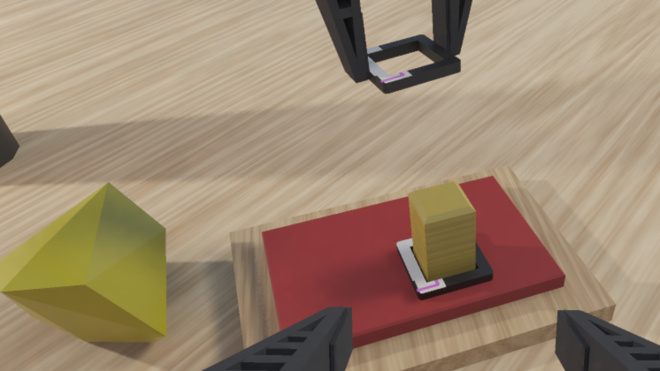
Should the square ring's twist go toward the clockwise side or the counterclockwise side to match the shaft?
clockwise
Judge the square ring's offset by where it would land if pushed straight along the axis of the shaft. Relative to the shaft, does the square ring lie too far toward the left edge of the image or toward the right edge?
It lies too far toward the left edge.
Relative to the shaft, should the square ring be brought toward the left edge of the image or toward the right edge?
It should be brought toward the right edge.
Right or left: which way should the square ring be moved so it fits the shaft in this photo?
right
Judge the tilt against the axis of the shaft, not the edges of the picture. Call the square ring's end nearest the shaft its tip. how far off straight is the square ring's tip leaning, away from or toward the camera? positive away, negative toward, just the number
-2°
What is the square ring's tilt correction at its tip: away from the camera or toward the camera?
The tip needs 2° away from the camera.
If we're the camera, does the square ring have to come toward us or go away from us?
toward us
